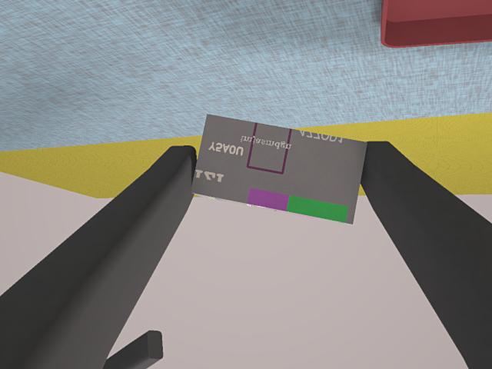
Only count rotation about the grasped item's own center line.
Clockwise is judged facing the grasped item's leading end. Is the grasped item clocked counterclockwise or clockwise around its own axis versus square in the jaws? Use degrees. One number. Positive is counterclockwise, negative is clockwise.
11.7
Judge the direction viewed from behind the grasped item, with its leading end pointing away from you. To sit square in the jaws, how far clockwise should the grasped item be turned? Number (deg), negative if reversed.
-11.7
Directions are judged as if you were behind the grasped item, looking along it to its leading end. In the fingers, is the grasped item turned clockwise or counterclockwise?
clockwise
